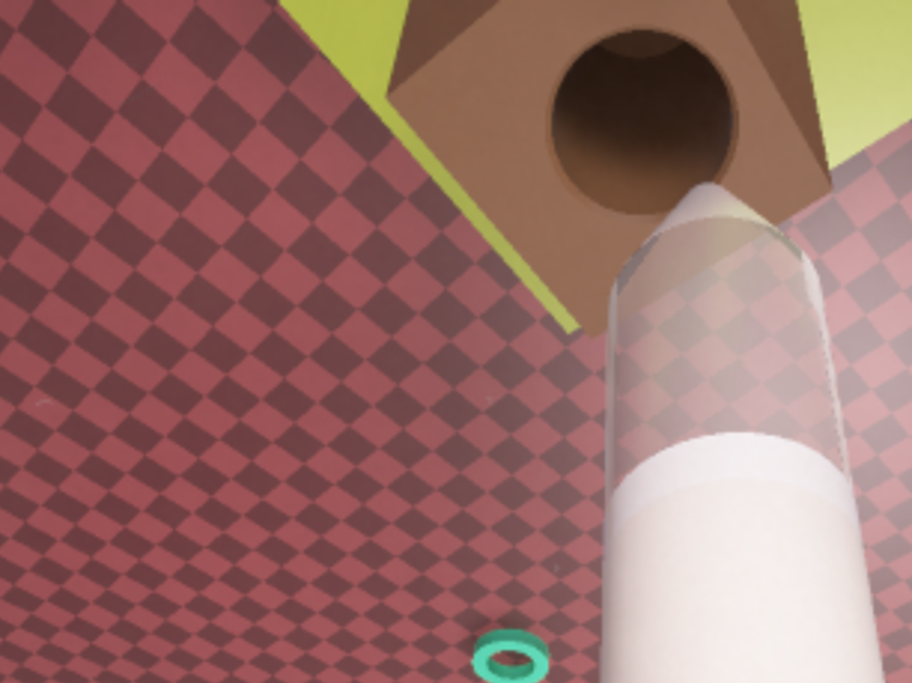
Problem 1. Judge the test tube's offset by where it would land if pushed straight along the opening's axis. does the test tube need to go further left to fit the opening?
yes
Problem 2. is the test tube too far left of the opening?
no
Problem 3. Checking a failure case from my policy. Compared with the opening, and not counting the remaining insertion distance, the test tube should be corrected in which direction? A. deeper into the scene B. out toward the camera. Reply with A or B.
A
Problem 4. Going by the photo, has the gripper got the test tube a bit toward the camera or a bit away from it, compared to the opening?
A bit toward the camera, 2.1 mm.
